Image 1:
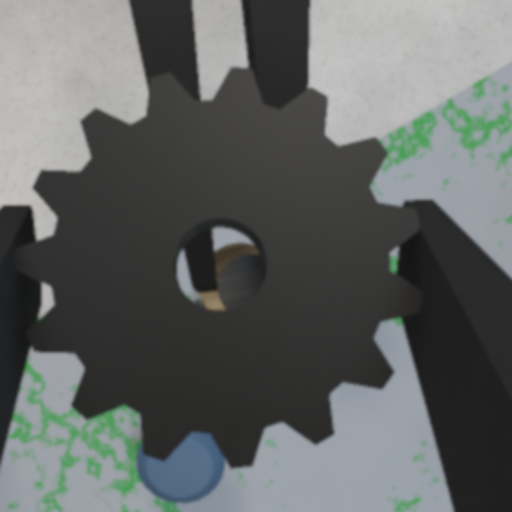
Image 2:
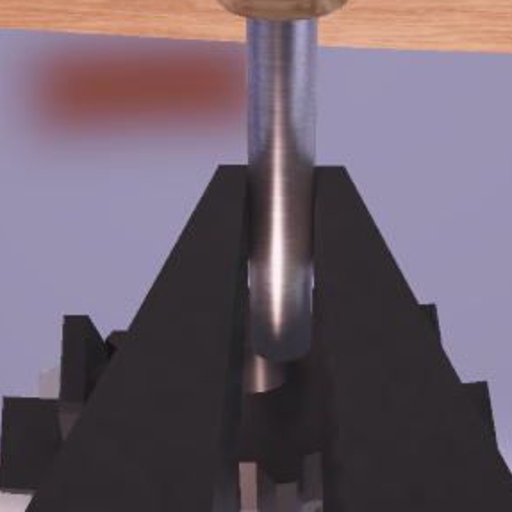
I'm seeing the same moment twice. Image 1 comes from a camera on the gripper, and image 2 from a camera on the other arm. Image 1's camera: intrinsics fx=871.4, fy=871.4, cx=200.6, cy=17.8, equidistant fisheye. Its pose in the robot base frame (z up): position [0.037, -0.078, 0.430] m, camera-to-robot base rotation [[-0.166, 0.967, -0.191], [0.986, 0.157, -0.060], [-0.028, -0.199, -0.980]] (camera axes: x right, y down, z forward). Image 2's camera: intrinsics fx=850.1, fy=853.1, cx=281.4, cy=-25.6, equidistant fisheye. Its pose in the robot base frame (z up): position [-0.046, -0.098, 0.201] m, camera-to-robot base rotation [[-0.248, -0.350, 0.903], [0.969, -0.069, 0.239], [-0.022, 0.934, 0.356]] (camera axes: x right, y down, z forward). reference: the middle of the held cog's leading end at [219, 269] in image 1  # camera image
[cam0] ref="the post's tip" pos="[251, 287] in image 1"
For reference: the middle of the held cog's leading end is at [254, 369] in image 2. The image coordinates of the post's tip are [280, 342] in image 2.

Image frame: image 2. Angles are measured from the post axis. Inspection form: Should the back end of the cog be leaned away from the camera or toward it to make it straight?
The back end should be leaned 4° away from the camera.
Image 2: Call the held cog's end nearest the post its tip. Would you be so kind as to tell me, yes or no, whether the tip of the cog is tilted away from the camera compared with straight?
Yes
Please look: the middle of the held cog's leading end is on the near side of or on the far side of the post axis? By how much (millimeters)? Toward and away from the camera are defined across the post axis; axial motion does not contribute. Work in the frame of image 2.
2.9 mm to the near side
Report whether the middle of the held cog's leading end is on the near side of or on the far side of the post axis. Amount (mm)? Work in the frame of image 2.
2.9 mm to the near side
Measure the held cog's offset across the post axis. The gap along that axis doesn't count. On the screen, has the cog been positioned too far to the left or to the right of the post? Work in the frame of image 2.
It has been positioned too far to the left.
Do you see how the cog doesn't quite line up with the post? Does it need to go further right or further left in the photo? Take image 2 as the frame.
It needs to go further right.
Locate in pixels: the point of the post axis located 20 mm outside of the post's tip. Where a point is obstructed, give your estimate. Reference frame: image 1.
[257, 289]
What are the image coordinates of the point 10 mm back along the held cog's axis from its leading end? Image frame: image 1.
[220, 264]
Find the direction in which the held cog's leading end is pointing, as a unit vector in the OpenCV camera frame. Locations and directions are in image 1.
[0.01, 0.35, 0.94]
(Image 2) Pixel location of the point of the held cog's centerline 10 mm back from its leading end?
[255, 414]
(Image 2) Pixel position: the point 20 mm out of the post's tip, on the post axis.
[280, 426]
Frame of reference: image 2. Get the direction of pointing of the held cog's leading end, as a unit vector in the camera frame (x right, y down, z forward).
[-0.01, -0.98, -0.21]
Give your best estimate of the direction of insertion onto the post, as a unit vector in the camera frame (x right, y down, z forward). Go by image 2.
[0.00, -0.96, -0.27]
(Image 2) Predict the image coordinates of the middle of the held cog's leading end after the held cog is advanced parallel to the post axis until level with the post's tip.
[253, 354]
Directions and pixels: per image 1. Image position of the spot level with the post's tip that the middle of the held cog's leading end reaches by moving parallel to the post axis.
[219, 269]
